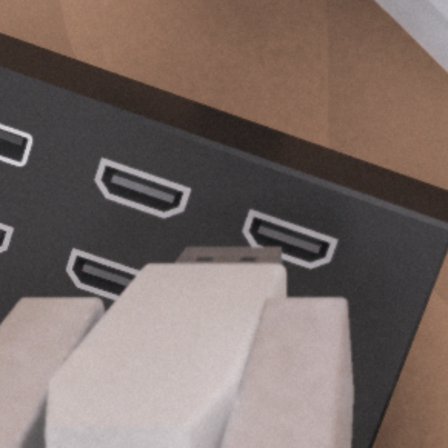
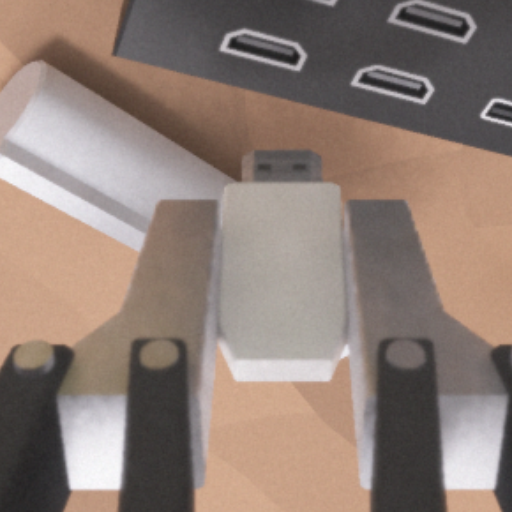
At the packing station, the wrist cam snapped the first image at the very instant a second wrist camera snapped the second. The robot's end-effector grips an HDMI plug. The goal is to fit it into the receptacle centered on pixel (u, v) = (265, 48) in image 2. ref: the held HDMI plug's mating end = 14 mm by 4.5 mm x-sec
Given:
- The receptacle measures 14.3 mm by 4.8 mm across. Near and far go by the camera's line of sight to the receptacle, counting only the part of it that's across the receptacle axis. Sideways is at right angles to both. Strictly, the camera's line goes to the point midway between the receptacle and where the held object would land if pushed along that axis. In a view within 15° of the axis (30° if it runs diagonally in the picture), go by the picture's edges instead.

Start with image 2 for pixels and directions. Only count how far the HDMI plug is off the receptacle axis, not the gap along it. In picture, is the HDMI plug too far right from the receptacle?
Yes
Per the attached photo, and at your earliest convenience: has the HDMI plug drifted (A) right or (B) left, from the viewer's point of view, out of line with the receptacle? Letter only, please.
A
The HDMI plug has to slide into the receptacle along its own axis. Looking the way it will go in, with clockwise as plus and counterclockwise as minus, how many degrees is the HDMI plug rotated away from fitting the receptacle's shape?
-20°
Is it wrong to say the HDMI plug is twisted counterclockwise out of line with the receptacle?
No
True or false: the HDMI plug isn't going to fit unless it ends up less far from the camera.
True
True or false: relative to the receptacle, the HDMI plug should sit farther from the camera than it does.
False
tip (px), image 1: (235, 260)
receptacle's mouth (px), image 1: (288, 241)
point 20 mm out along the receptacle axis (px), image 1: (259, 301)
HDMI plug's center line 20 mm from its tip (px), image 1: (188, 337)
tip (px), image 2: (282, 157)
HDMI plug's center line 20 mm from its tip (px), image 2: (282, 252)
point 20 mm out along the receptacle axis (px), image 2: (264, 126)
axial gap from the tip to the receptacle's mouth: 20.9 mm
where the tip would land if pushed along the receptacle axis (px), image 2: (281, 74)
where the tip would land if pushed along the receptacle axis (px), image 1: (269, 203)
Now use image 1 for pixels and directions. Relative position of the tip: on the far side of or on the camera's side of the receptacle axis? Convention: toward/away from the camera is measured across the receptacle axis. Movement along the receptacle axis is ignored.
camera's side
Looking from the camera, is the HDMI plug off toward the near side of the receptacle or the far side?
Near side
